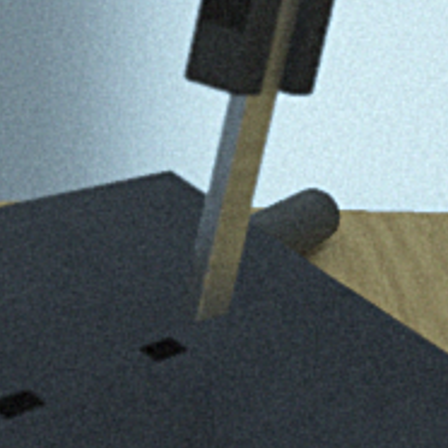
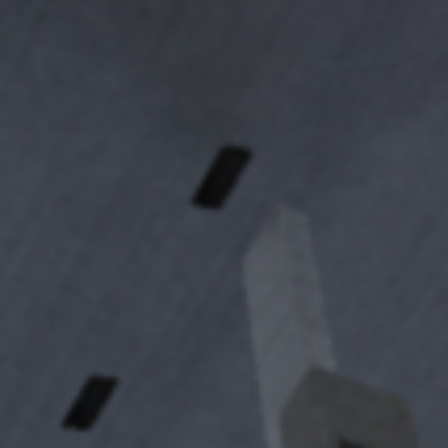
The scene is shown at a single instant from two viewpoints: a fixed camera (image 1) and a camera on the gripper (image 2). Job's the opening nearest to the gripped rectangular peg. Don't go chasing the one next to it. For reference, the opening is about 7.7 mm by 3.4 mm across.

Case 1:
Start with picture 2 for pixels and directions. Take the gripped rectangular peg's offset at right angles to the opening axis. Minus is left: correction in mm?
-2.5 mm
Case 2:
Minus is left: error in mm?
2.5 mm
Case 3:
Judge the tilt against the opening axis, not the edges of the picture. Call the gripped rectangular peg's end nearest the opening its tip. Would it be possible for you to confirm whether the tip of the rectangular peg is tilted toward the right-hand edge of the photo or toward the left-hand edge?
It is tilted toward the right-hand edge.
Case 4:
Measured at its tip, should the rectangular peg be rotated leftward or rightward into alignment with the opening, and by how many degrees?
Leftward, 7°
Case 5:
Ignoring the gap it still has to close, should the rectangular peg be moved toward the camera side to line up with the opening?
Yes
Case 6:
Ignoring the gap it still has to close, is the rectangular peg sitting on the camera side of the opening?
No
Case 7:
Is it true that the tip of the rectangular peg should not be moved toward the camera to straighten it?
No
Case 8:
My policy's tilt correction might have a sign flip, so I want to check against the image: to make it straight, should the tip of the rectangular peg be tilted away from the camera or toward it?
The tip should be tilted toward the camera.
